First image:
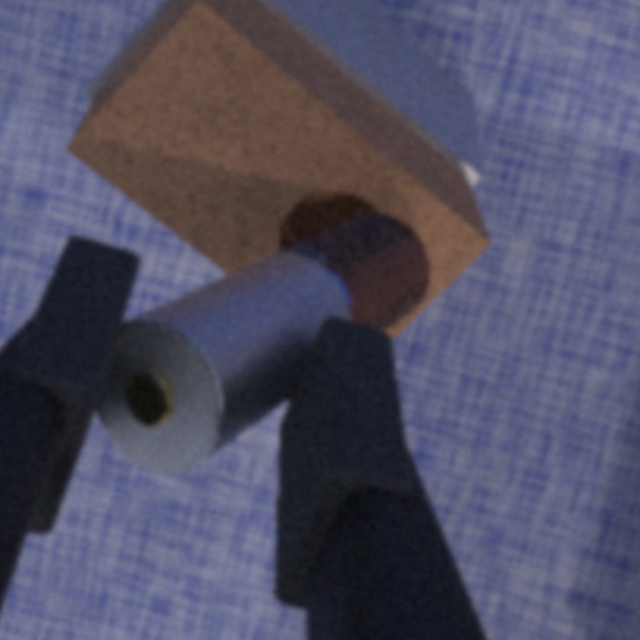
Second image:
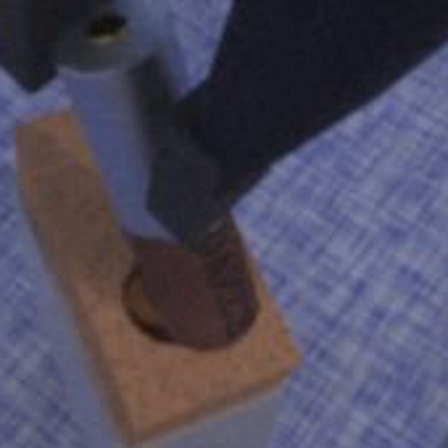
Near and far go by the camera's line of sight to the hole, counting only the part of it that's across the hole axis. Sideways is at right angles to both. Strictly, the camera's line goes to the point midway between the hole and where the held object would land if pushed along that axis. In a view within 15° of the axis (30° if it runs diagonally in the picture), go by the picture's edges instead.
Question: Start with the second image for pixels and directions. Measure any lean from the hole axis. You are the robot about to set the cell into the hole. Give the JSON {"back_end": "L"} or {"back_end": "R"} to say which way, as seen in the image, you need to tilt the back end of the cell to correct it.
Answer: {"back_end": "R"}

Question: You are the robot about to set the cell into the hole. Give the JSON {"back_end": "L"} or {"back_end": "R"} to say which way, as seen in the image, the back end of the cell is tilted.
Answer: {"back_end": "L"}

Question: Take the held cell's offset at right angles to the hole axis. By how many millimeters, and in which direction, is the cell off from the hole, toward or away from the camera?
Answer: 1 mm toward the camera

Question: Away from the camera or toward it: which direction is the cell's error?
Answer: Toward the camera.

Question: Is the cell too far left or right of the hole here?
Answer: right

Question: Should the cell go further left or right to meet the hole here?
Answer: left

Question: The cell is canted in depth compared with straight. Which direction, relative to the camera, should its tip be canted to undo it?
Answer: Away from the camera

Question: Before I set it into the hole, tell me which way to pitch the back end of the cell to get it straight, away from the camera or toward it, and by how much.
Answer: Toward the camera by 14°
